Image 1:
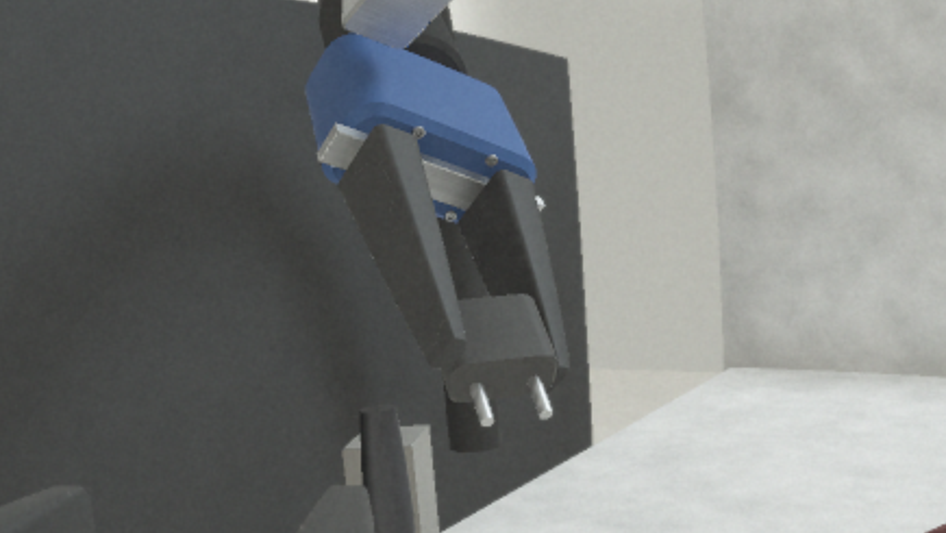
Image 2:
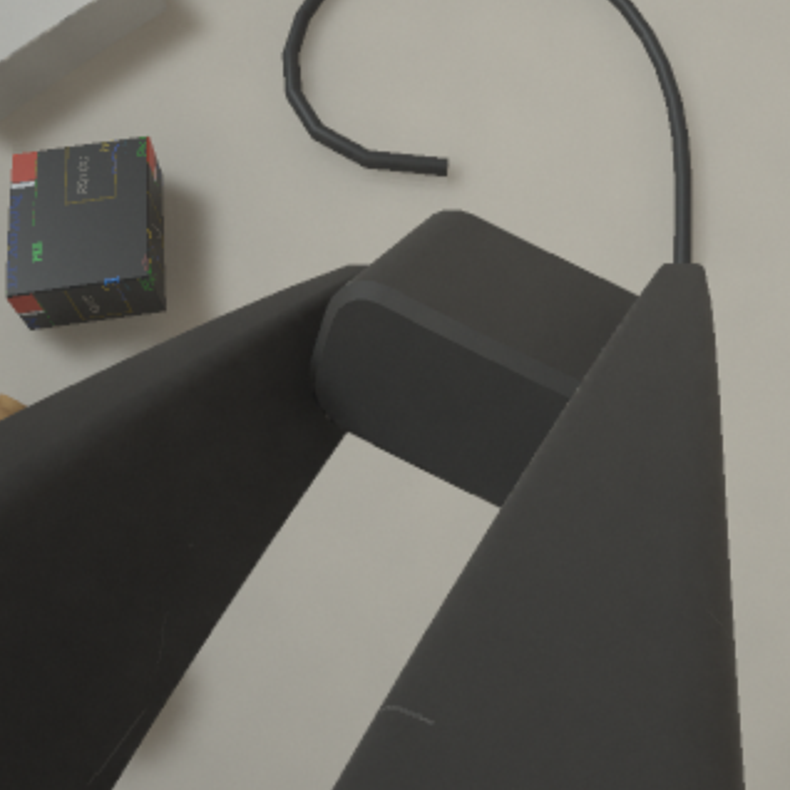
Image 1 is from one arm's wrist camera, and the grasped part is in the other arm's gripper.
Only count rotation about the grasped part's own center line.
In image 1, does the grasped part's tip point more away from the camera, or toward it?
Toward

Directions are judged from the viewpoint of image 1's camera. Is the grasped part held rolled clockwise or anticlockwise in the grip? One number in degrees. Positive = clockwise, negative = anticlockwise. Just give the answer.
-27.3

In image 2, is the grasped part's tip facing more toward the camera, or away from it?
Away
